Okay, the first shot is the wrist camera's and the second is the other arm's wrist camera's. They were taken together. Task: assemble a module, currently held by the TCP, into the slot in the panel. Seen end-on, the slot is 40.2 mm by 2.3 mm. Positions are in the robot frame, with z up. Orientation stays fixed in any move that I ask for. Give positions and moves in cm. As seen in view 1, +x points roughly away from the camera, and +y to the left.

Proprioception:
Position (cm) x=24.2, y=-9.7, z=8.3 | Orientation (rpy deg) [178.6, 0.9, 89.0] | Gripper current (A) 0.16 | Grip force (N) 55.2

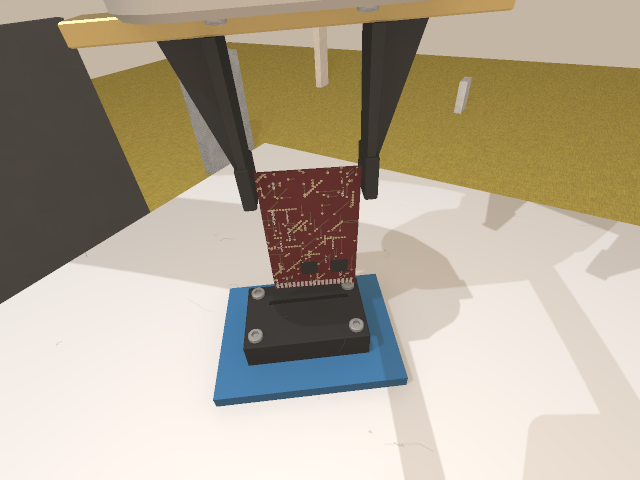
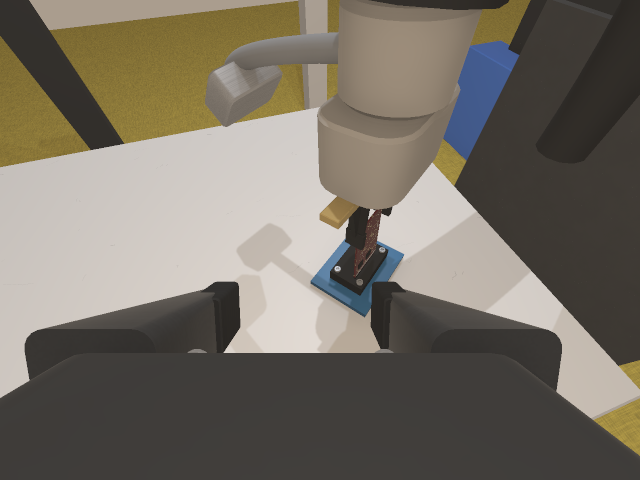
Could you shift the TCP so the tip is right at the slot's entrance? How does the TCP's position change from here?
x=-0.2, y=0.4, z=-0.9
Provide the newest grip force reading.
55.2 N
